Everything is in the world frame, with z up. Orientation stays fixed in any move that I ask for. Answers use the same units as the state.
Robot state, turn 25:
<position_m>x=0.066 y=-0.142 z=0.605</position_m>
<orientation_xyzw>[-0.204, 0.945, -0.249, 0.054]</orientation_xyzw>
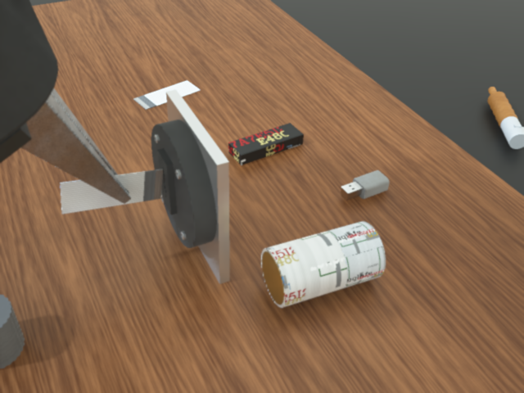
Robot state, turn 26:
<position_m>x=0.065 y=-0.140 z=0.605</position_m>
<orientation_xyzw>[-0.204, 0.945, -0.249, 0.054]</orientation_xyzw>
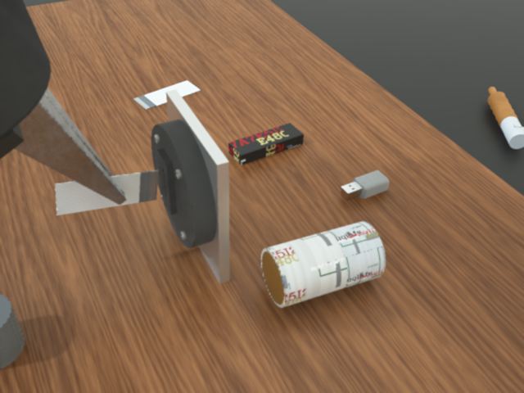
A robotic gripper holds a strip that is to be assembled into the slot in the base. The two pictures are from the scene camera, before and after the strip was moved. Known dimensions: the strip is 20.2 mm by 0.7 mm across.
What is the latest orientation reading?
[-0.204, 0.945, -0.249, 0.054]
